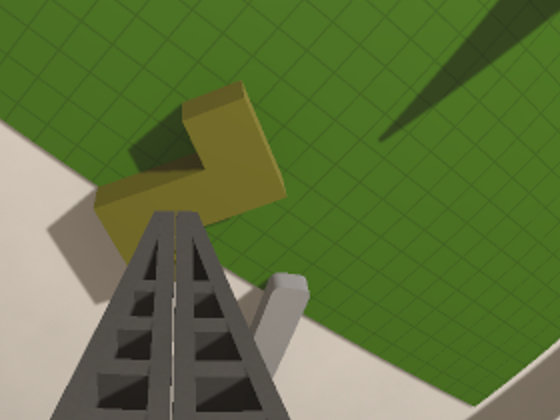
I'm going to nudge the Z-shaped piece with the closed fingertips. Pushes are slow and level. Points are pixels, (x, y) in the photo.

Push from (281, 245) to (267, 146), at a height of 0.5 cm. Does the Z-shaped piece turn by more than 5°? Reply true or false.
true
